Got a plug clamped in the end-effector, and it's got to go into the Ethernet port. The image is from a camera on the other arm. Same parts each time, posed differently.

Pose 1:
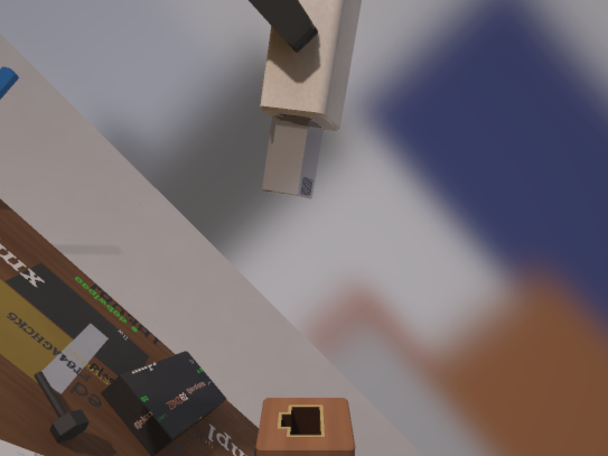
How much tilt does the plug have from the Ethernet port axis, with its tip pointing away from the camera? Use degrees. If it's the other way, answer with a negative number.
-7
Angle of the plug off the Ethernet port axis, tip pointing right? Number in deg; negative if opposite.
-9
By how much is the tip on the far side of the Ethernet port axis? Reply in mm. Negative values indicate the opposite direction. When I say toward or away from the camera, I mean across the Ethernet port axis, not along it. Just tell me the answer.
7.1
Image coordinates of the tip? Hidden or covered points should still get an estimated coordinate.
(290, 195)
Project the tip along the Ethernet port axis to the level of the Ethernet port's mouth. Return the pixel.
(292, 404)
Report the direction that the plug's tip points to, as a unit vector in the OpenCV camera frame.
[-0.16, 0.97, 0.20]

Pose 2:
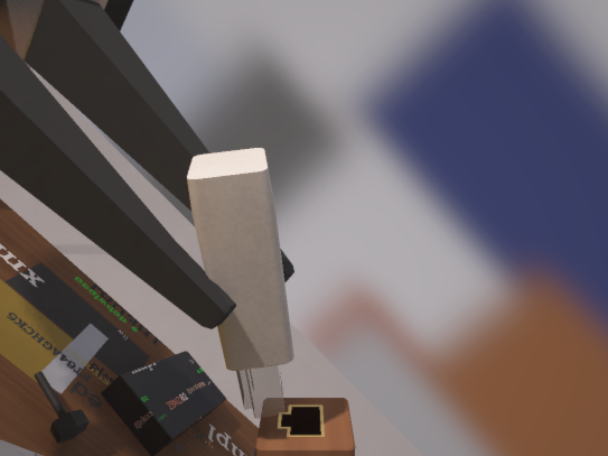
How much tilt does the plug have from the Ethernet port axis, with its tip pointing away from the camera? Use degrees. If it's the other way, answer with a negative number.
13
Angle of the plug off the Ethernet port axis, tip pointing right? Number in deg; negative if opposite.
6
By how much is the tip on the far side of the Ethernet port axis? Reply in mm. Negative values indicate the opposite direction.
-0.4
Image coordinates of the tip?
(268, 398)
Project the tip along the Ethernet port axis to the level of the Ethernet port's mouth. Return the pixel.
(269, 422)
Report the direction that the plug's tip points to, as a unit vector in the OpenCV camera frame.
[0.09, 0.85, 0.52]

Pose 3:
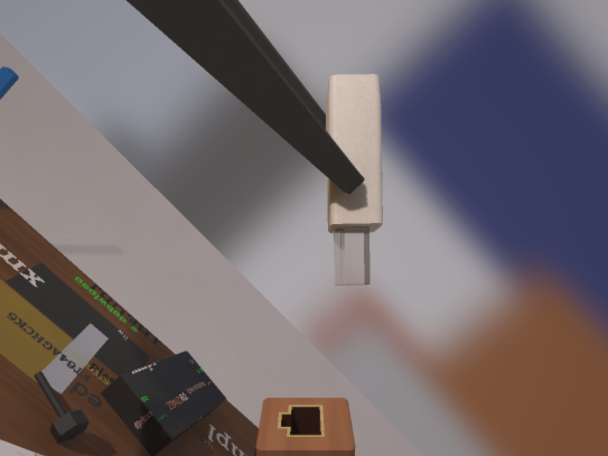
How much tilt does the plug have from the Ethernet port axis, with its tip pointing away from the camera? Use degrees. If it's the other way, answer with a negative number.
-17
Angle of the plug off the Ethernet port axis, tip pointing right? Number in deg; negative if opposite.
2
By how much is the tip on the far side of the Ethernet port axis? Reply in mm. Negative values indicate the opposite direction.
30.3
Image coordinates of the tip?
(355, 285)
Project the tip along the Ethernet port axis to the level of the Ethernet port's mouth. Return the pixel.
(352, 364)
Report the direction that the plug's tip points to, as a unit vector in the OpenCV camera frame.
[0.02, 1.00, 0.03]

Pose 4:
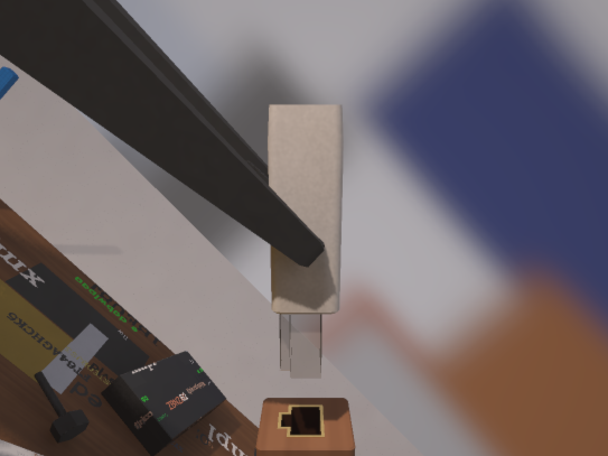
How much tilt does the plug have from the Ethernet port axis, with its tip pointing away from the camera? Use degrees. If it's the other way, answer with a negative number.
0
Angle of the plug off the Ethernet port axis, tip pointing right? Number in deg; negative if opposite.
0
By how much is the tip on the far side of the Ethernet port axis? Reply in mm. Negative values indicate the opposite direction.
0.0
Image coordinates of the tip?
(305, 366)
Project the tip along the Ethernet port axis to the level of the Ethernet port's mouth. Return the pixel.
(305, 420)
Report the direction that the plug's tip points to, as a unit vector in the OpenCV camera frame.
[0.00, 0.95, 0.32]
